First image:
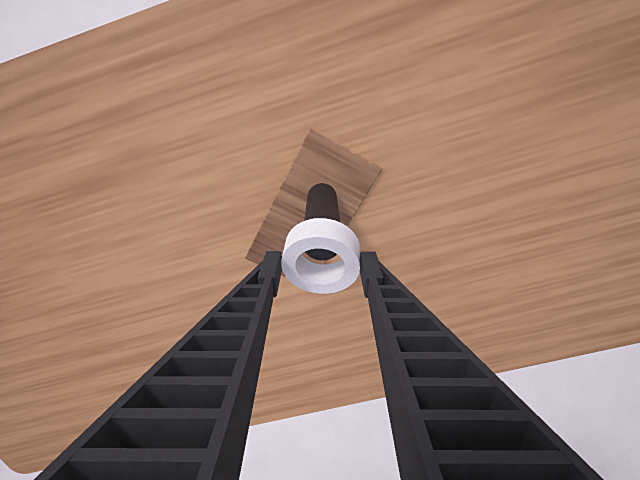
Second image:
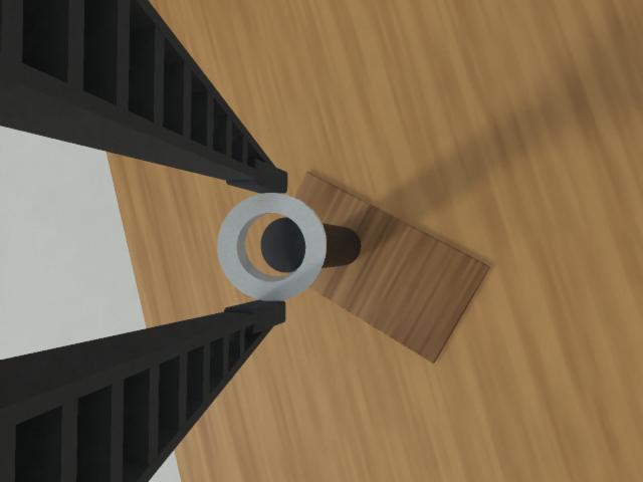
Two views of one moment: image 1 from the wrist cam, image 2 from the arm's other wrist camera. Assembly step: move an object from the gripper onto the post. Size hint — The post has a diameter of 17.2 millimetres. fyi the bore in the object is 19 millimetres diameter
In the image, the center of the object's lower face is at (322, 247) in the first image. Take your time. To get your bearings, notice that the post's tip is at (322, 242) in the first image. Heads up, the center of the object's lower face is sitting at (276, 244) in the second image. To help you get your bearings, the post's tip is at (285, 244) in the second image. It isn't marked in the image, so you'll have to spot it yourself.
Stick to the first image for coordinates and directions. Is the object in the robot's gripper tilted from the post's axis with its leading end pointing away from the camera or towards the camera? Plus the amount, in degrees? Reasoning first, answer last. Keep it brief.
If it were straight, the object would be seen about 25° from end-on
It's seen about 42° from end-on
Its back end leans 42 - 25 = 17° away from the camera, so its leading end points towards the camera
So: 17 deg towards
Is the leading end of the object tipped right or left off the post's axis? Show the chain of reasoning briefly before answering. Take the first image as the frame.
Leading end at (322, 247)
10 mm back along its center line: (320, 265)
If it were straight, that would be at (322, 258)
The difference has a component of 2.1 px left
At about 2.65 px/mm, that's 2.1 / 2.65 = 0.8 mm
Its back end leans asin(0.8 / 10) = 5° that way, so its leading end points right
So: Right
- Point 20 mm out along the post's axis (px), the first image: (322, 264)
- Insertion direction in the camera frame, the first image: [0.00, -0.39, 0.92]
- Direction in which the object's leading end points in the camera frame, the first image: [0.08, -0.64, 0.77]
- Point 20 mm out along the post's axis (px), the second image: (256, 244)
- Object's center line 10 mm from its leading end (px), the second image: (271, 247)
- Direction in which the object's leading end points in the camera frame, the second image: [0.05, -0.07, 1.00]
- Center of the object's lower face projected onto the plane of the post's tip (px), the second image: (284, 244)
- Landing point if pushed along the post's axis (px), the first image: (322, 241)
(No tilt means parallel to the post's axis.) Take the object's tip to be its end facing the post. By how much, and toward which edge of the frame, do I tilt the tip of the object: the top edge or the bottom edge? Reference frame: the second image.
4° toward the bottom edge
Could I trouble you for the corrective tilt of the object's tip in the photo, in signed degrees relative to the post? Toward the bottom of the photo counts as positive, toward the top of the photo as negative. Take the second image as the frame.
+4°
